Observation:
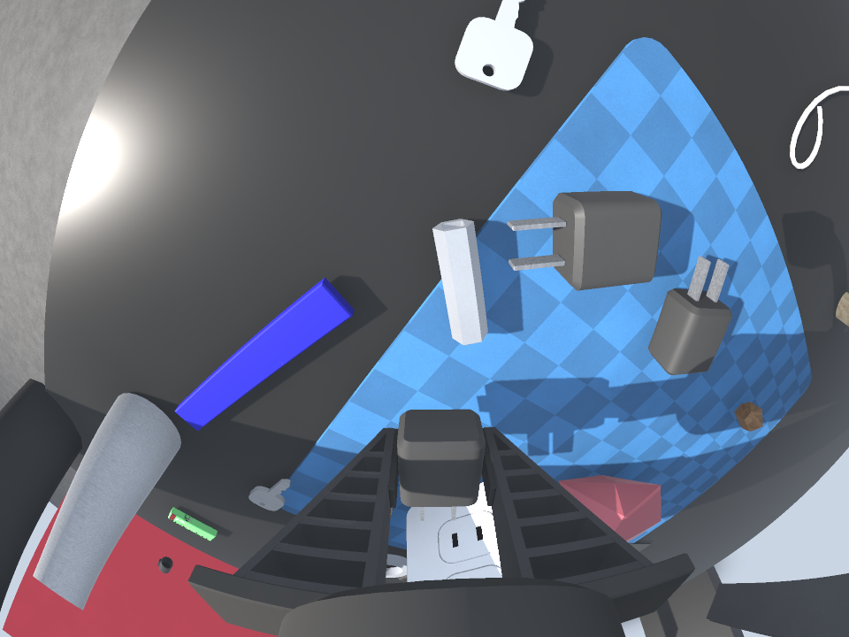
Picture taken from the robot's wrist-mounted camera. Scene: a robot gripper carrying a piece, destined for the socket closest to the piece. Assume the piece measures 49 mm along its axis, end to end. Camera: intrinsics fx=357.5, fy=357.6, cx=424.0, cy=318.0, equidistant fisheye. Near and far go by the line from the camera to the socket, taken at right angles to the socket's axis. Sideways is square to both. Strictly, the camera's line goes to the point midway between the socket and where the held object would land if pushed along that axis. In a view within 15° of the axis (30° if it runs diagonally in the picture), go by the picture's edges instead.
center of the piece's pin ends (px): [437, 515]
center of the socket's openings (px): [467, 536]
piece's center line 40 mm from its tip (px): [440, 445]
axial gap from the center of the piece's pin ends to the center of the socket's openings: 30.5 mm
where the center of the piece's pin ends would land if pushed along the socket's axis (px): [466, 540]
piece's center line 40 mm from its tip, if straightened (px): [385, 468]
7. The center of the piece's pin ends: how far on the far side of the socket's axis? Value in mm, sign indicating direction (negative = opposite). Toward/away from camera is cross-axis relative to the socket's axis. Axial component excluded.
-1.0
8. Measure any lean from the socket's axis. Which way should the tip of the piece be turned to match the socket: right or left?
Right
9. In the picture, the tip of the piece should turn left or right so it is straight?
right
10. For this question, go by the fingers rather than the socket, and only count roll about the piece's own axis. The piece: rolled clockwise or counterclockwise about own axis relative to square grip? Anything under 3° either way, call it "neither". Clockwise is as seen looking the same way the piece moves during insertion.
neither
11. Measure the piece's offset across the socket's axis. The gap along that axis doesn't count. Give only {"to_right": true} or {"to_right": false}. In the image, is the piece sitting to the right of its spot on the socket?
{"to_right": false}
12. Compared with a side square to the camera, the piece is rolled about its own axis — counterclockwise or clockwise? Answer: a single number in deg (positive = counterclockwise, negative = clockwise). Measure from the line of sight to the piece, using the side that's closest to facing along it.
3
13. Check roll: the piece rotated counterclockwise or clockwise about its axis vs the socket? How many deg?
0°
